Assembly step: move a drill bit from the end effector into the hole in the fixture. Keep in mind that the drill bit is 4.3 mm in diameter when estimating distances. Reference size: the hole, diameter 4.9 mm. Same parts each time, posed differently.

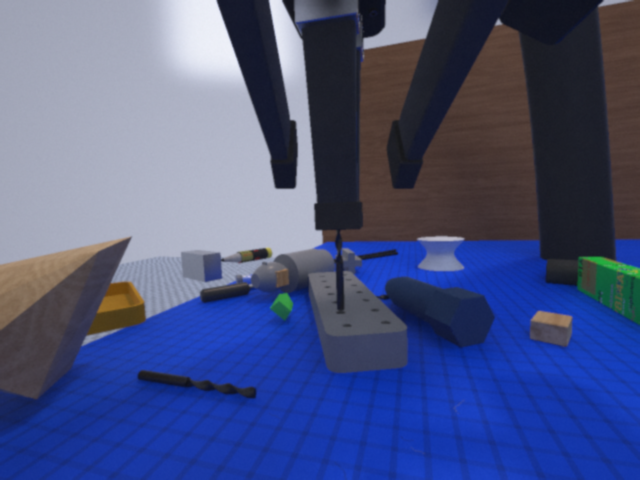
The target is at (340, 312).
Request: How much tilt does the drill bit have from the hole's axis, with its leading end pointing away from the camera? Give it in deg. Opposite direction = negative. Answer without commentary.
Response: -0.1
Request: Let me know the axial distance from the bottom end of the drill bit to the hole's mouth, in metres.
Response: 0.0016 m

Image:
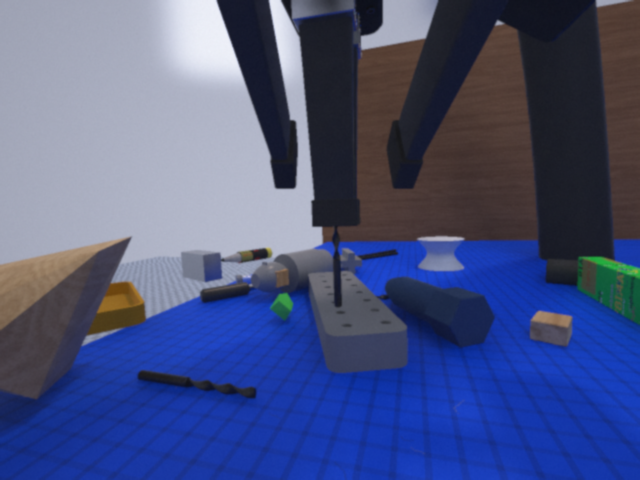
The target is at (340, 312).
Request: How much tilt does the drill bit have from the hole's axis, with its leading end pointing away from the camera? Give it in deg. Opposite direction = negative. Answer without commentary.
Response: 0.0
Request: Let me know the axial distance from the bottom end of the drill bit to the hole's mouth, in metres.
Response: 0.0033 m

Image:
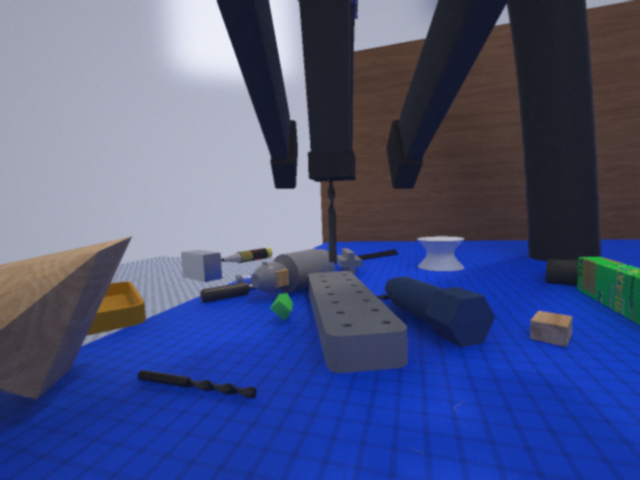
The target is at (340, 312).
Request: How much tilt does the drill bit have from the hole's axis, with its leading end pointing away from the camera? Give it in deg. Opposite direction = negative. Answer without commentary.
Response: -11.1
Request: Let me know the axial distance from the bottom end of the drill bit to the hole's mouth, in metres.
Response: 0.0293 m

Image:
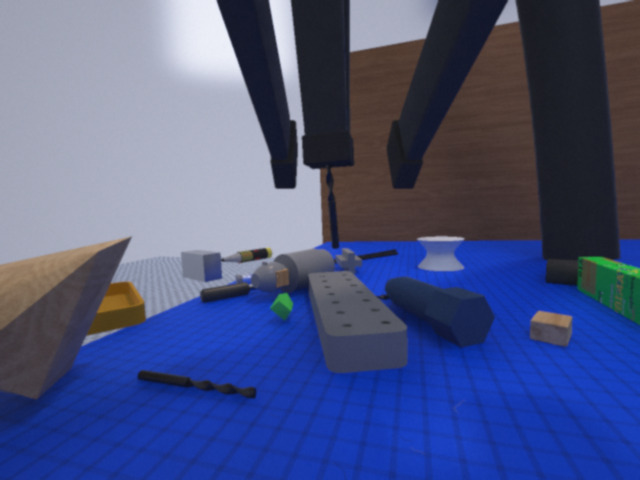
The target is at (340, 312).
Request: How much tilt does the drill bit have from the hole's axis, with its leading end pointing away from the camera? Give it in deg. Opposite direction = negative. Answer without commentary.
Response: 10.6
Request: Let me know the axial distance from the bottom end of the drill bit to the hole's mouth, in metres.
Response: 0.0357 m

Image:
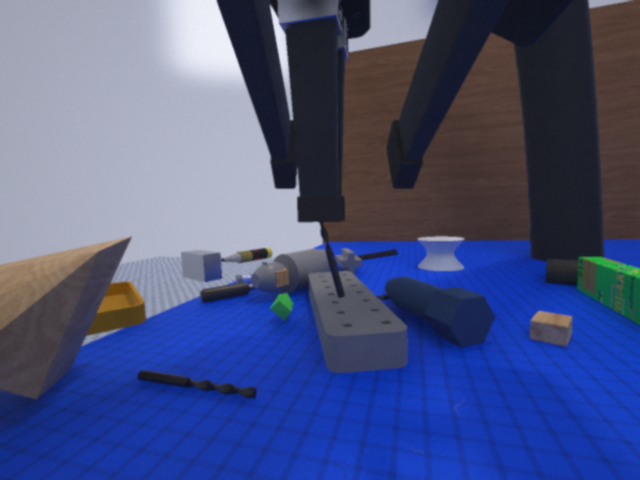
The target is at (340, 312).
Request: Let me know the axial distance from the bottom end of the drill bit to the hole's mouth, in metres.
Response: 0.0066 m

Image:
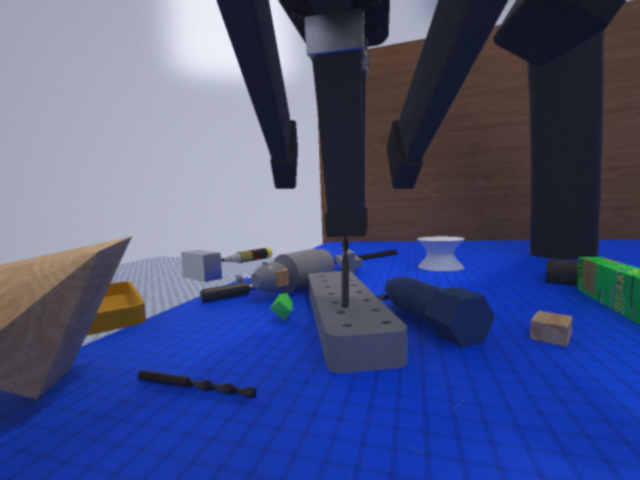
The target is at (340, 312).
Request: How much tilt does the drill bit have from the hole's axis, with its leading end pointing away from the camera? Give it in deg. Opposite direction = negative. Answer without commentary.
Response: -28.8
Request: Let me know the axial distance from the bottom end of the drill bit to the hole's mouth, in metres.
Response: 0.0025 m

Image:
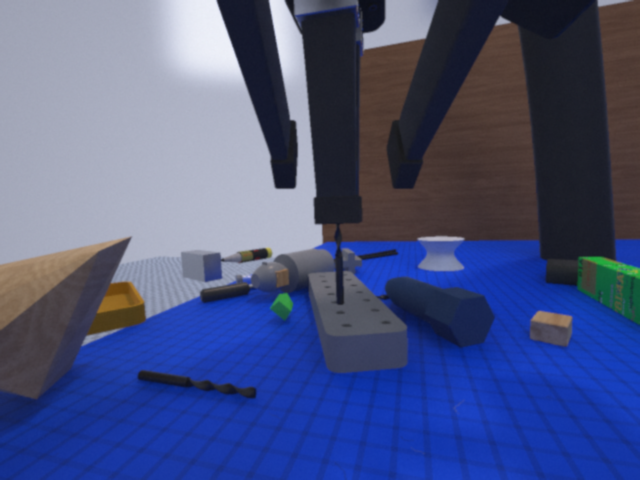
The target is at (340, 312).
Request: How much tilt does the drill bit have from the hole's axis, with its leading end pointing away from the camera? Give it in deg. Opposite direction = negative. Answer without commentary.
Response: 0.0
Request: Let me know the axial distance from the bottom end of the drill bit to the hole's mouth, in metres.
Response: 0.0047 m

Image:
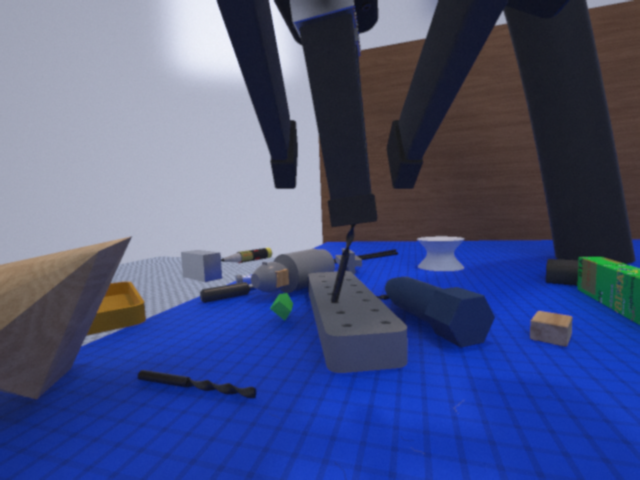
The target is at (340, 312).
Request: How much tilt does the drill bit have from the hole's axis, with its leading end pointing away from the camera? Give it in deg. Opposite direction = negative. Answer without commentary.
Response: 2.0
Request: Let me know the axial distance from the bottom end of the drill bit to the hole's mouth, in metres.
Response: 0.0060 m
